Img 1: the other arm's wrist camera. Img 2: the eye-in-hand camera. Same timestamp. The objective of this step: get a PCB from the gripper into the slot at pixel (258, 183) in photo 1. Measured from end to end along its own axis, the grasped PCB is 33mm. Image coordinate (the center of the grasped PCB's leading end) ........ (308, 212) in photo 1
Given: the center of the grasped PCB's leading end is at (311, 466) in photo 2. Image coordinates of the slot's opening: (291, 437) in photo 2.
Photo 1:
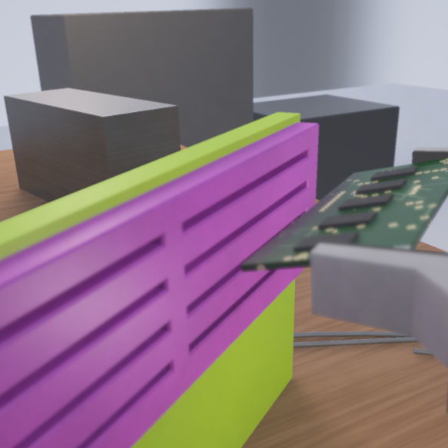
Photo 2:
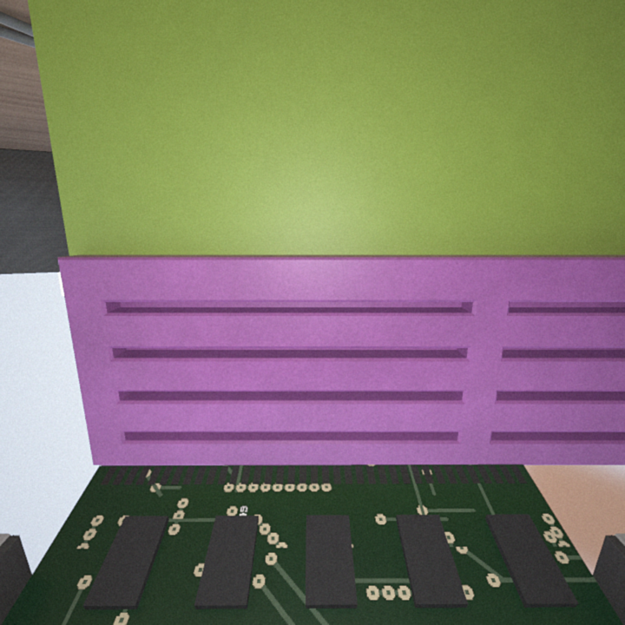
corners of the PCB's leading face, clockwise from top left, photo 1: (243, 261), (351, 174), (352, 179), (245, 269)
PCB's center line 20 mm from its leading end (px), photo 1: (387, 202)
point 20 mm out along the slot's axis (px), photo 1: (330, 191)
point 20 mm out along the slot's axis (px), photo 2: (284, 504)
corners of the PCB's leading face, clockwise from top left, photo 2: (109, 464), (513, 463), (511, 469), (111, 470)
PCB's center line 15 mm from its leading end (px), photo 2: (312, 556)
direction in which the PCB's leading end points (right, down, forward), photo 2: [0.00, -0.48, 0.88]
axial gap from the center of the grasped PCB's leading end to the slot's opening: 0.016 m
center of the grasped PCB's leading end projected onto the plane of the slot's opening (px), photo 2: (312, 419)
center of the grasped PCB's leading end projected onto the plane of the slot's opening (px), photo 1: (251, 204)

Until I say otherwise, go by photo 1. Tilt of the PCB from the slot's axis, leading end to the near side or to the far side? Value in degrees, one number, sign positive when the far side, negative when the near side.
5

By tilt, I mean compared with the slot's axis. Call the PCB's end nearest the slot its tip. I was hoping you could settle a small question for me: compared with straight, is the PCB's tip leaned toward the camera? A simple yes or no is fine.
No

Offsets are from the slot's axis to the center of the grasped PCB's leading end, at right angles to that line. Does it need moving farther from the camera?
Yes.

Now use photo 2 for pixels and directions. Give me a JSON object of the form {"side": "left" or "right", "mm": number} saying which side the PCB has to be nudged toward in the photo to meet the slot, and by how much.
{"side": "left", "mm": 5}
